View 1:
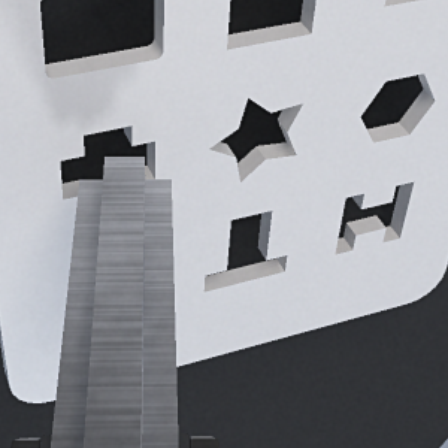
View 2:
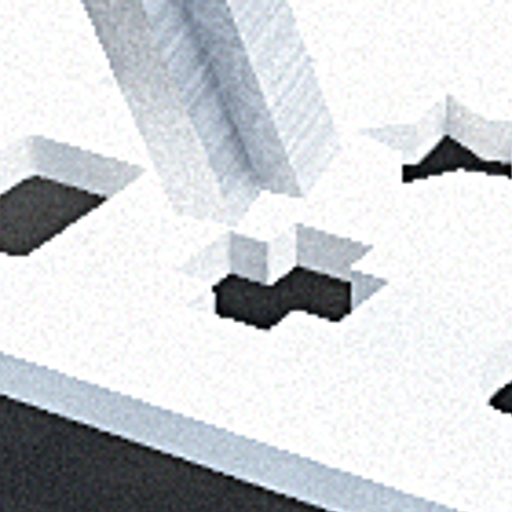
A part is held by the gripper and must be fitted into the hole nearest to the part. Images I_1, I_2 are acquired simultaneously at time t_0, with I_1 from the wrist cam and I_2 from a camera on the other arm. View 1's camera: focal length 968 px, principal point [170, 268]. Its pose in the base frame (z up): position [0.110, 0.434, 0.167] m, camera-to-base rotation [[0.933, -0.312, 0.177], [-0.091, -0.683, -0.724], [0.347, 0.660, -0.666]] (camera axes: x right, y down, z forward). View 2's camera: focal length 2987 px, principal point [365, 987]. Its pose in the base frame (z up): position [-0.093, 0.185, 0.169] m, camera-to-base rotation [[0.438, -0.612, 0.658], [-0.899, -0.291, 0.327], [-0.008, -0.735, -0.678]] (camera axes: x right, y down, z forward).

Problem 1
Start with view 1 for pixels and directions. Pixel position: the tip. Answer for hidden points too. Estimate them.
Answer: [126, 195]
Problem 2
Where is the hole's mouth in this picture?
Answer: [109, 170]
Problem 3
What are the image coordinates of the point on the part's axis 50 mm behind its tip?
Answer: [118, 386]
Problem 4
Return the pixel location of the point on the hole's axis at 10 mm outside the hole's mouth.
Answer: [124, 201]
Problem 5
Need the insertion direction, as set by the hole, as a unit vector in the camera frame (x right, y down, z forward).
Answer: [-0.35, -0.66, 0.67]
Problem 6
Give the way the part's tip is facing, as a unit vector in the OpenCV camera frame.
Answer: [-0.01, -0.62, 0.78]
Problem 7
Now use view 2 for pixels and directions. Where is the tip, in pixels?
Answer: [250, 158]
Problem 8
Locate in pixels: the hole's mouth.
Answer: [281, 275]
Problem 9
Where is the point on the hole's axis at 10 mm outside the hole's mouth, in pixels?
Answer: [278, 182]
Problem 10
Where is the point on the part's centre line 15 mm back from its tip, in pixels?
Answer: [200, 35]
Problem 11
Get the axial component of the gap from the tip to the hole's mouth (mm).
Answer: 11.8 mm
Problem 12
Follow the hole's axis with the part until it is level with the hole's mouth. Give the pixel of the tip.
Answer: [254, 268]
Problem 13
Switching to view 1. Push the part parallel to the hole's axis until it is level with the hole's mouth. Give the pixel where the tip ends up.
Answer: [107, 159]
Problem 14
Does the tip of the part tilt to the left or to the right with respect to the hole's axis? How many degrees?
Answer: right, 16 degrees
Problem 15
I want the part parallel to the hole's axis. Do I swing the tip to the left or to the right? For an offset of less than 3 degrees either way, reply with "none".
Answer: left
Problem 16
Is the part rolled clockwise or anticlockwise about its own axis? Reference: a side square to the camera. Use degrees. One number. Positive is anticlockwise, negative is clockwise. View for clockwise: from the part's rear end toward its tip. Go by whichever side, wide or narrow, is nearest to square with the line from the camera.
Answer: 3
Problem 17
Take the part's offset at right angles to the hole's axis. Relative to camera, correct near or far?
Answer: Far
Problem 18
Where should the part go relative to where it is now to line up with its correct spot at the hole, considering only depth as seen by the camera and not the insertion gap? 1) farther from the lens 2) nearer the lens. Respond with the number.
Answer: 1
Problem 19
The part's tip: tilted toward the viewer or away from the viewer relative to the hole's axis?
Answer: away
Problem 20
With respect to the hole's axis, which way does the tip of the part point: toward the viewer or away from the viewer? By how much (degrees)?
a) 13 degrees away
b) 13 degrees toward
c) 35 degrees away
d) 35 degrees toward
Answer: a
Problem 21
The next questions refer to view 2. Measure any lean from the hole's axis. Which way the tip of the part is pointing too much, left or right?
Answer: It points too much to the right.
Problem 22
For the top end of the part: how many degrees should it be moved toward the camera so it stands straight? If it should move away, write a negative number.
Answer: -13°
